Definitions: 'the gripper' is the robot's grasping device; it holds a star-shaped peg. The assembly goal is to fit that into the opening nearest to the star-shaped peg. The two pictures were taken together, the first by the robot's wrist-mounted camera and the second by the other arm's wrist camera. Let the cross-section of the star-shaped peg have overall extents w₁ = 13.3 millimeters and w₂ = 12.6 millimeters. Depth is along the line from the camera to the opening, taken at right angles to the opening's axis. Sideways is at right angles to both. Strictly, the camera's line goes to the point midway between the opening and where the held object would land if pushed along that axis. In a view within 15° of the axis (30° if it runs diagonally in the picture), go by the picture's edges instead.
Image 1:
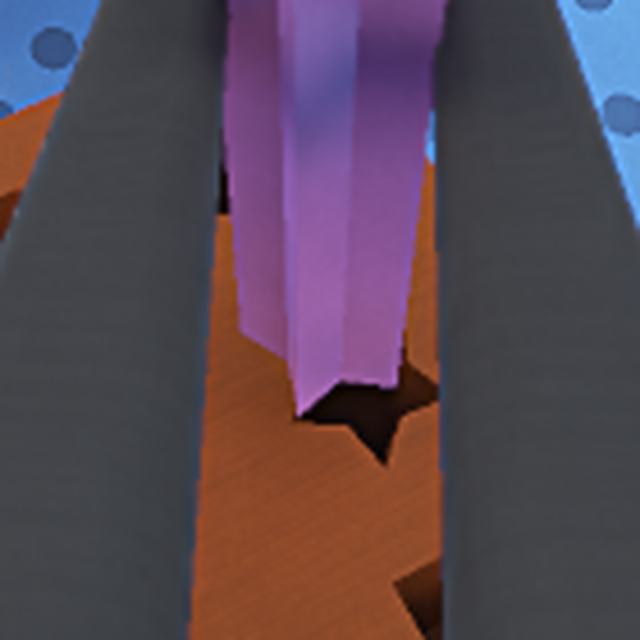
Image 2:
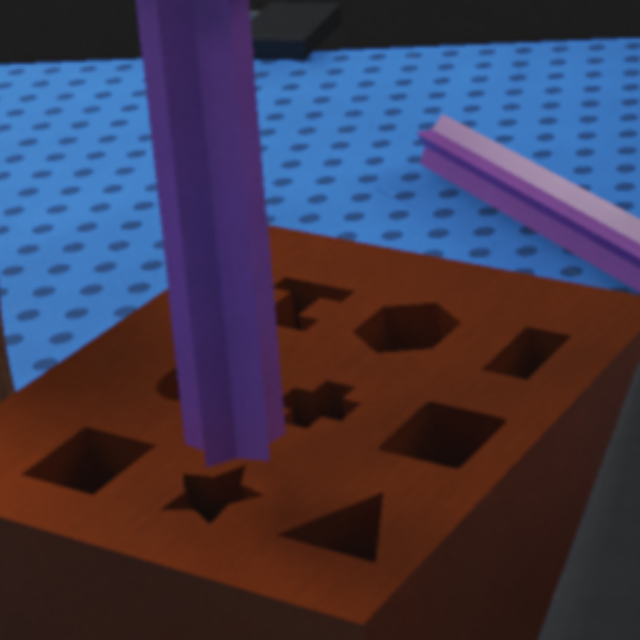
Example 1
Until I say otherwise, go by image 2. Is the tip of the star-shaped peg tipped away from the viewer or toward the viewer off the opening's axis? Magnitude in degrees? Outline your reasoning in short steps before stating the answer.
If it were straight, the star-shaped peg would be seen about 58° from end-on
It's seen about 64° from end-on
Its upper end leans 64 - 58 = 6° away from the viewer, so its tip points toward the viewer
Answer: Toward, 6°
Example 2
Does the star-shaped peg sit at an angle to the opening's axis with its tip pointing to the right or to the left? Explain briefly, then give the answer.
Tip at [236, 445]
50 mm back along its center line: [200, 84]
If it were straight, that would be at [164, 101]
The difference has a component of 39.9 px to the right
At about 8.45 px/mm, that's 39.9 / 8.45 = 4.7 mm
Its upper end leans asin(4.7 / 50) = 5° that way, so its tip points to the left
Answer: Left
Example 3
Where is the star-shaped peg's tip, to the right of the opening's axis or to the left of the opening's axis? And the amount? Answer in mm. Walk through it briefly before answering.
Tip at [236, 445], opening at [212, 493]
Gap along the axis ≈ 6.9 mm
Pushed straight in, it lands at [245, 487]
Its miss has a component of 33.3 px to the right
Scale that way ≈ 7.56 px/mm
Offset = 33.3 / 7.56 = 4.4 mm
Answer: Right, 4.4 mm
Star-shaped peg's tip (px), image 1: [327, 335]
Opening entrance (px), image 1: [366, 383]
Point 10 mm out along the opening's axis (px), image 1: [383, 342]
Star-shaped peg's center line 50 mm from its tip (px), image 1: [332, 119]
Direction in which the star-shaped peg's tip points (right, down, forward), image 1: [0.03, 0.44, 0.90]
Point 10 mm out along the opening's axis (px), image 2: [198, 432]
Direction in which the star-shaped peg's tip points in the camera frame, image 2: [-0.01, 0.92, 0.39]
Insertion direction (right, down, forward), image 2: [0.05, 0.86, 0.50]
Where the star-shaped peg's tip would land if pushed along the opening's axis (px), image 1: [316, 363]
